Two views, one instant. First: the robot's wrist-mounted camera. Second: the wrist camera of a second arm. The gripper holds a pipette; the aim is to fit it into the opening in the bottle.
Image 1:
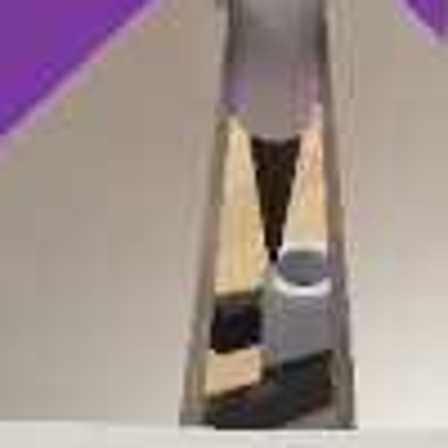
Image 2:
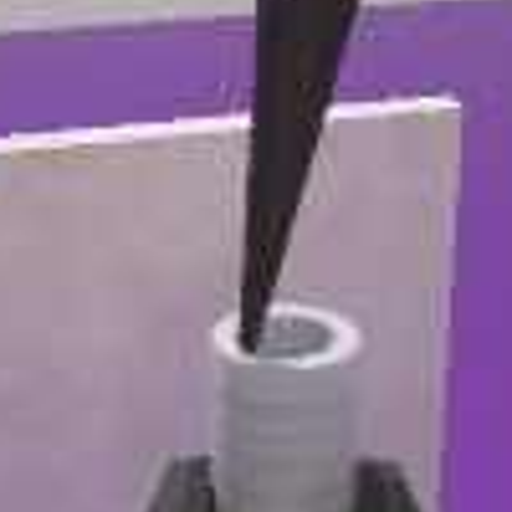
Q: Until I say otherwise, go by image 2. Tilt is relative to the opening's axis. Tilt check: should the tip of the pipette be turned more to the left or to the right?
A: right
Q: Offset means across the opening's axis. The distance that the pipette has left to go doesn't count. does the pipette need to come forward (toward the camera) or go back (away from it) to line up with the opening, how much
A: back, 3.6 mm
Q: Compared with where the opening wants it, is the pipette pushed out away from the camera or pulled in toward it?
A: Pulled in
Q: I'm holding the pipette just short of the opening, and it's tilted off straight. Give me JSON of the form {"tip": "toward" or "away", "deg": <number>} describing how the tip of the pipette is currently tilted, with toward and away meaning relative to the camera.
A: {"tip": "away", "deg": 5}
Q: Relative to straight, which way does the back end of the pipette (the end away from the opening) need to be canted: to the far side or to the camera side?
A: Far side
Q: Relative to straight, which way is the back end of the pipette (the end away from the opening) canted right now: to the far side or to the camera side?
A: Camera side
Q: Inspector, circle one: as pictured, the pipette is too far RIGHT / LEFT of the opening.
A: Left
